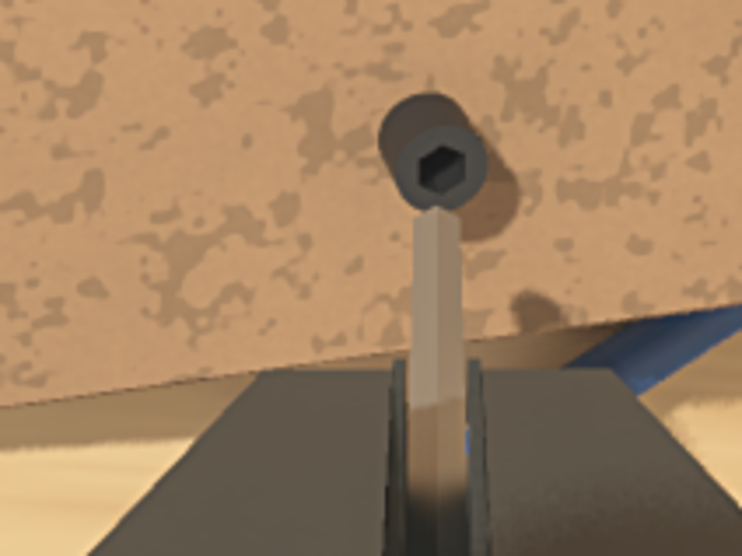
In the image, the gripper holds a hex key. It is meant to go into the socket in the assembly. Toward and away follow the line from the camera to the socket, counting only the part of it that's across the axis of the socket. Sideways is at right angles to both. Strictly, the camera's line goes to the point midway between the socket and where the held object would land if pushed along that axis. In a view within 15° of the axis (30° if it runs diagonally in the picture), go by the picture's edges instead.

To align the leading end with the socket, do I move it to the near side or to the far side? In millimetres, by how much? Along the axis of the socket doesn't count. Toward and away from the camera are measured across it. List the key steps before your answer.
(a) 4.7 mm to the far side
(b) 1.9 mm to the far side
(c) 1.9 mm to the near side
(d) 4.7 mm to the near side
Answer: Leading end at (437, 229), socket at (442, 169)
Gap along the axis ≈ 8.5 mm
Pushed straight in, it lands at (403, 162)
Its miss has a component of 24.3 px to the near side
Scale that way ≈ 13.1 px/mm
Offset = 24.3 / 13.1 = 1.9 mm
Answer: b

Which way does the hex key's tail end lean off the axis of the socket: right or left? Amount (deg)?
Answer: Left, 11 degrees

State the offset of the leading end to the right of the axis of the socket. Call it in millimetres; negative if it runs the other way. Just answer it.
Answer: -2.0

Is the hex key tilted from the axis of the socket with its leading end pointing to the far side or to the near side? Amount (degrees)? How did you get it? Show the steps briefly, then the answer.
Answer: Leading end at (437, 229)
30 mm back along its center line: (437, 511)
If it were straight, that would be at (595, 546)
The difference has a component of 91.9 px to the near side
At about 16.66 px/mm, that's 91.9 / 16.66 = 5.5 mm
Its tail end leans asin(5.5 / 30) = 11° that way, so its leading end points to the far side
Answer: Far side, 11 degrees
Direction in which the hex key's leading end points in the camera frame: [0.00, -0.22, 0.98]
